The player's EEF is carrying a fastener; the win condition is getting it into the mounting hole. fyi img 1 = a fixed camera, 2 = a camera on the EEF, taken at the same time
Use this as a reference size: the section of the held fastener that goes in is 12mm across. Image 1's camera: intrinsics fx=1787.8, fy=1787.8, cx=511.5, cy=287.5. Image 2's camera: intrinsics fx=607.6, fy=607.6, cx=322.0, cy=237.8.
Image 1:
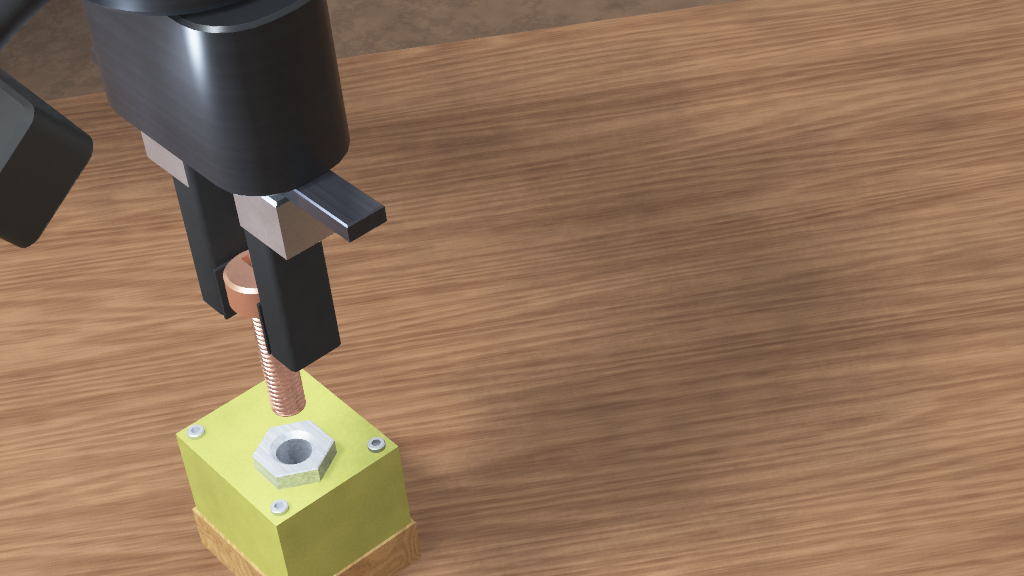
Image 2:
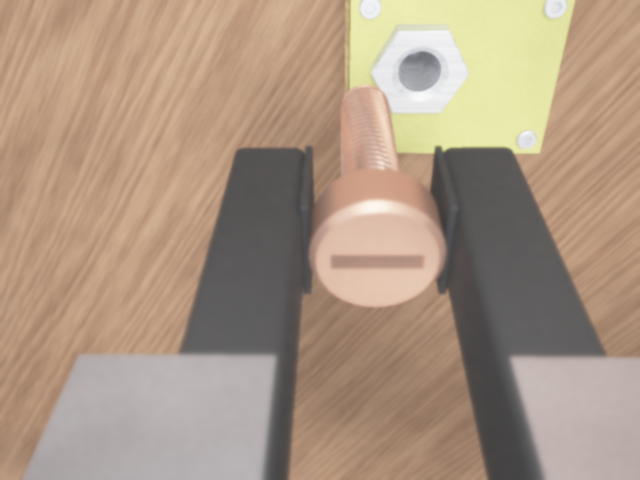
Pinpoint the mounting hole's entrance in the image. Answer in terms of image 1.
(293, 447)

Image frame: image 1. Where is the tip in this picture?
(288, 405)

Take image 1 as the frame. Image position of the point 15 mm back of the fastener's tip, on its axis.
(281, 372)

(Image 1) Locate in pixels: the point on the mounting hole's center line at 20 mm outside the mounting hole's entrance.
(284, 406)

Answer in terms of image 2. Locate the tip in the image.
(365, 106)

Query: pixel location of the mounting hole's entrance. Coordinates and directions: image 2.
(420, 74)

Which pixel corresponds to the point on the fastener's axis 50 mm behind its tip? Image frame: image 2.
(374, 229)

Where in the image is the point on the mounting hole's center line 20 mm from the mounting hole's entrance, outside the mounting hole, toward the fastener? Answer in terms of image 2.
(427, 103)

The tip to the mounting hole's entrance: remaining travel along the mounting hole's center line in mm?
37.4 mm

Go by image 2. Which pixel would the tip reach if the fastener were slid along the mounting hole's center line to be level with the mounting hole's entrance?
(361, 50)

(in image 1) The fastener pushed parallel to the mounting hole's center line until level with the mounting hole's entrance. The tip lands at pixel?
(306, 483)

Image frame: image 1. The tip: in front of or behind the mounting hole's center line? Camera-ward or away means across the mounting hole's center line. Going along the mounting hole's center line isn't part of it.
in front
